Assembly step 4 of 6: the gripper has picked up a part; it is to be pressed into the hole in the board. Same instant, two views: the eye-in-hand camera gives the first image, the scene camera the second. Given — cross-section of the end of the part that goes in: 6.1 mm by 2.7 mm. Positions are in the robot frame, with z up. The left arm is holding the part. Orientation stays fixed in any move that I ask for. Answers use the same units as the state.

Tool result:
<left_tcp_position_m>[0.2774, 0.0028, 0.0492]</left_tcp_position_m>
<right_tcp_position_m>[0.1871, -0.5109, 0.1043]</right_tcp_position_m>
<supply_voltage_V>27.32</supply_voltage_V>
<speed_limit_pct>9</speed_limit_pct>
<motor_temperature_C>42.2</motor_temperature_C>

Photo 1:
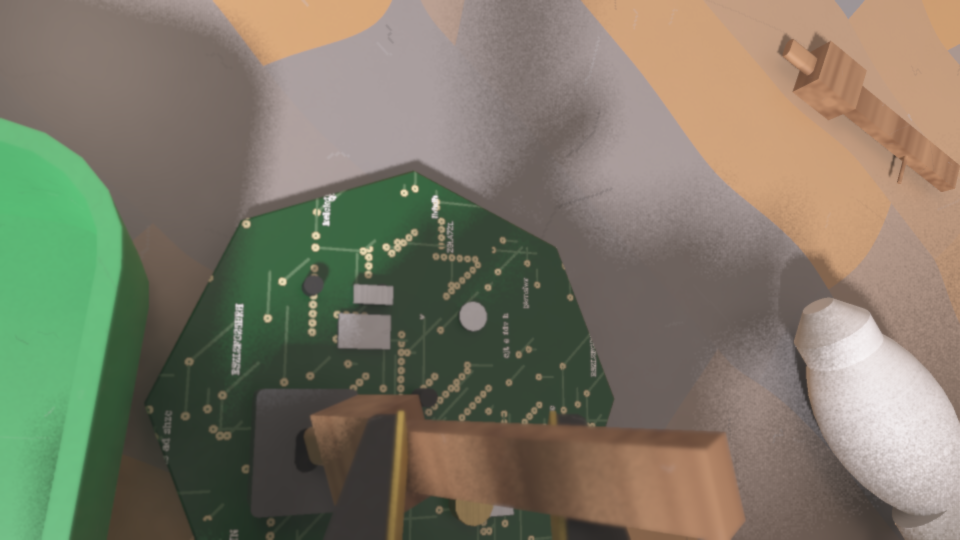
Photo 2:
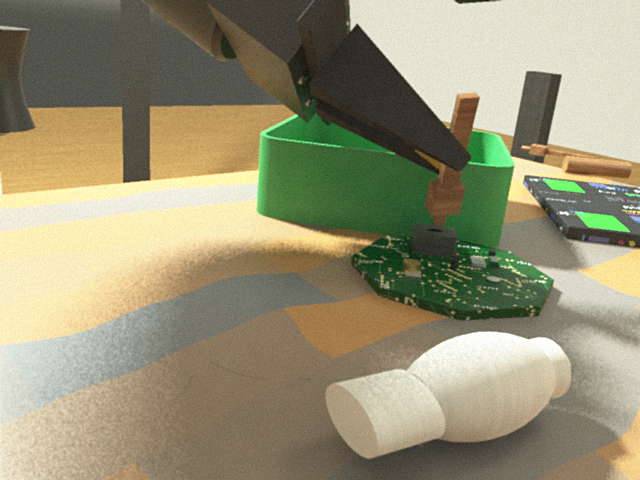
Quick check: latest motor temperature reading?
42.2 C
